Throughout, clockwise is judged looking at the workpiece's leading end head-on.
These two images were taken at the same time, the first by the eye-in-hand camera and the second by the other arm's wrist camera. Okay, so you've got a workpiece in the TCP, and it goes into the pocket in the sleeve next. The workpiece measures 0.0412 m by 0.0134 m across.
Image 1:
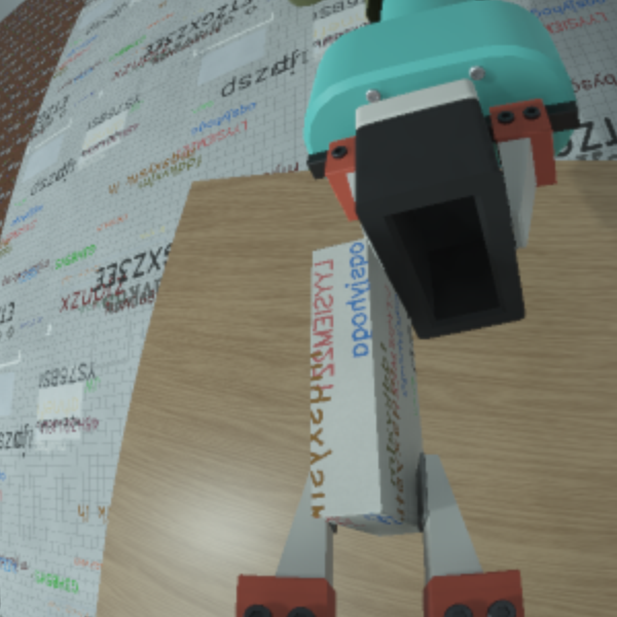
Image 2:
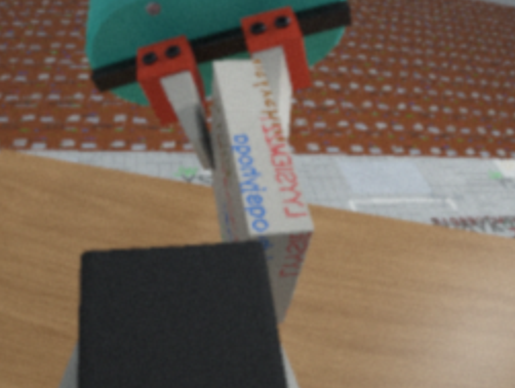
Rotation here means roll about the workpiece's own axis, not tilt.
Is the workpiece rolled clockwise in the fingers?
Yes
